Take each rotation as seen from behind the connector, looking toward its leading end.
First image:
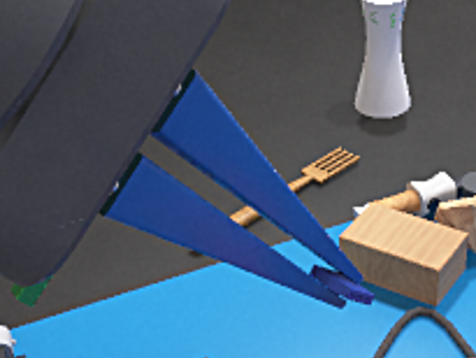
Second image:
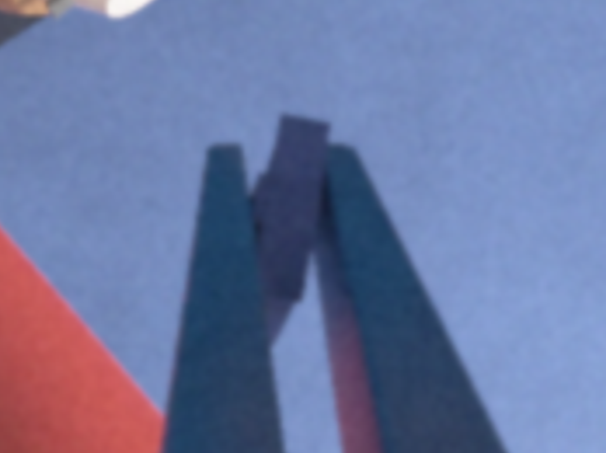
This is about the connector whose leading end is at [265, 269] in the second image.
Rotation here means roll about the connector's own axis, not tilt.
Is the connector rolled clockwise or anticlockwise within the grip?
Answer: clockwise
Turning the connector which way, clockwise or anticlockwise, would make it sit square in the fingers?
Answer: anticlockwise
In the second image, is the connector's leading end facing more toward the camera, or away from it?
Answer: away
